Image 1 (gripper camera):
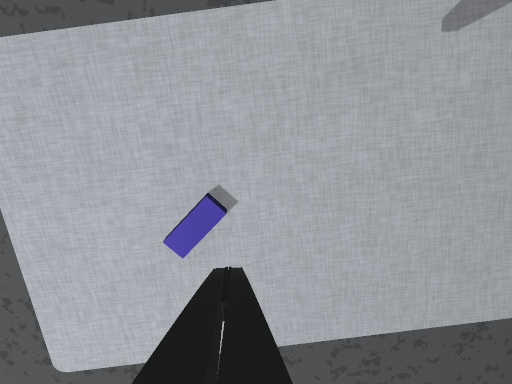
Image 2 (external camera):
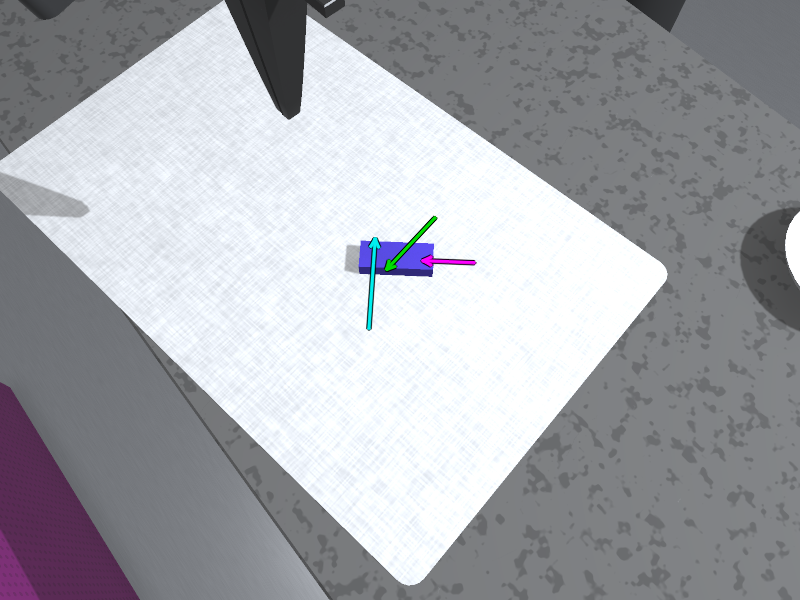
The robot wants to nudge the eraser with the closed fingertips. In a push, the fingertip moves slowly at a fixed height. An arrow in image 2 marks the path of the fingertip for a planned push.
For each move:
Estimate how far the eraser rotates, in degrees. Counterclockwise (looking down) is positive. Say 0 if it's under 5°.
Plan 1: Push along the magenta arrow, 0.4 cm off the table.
0
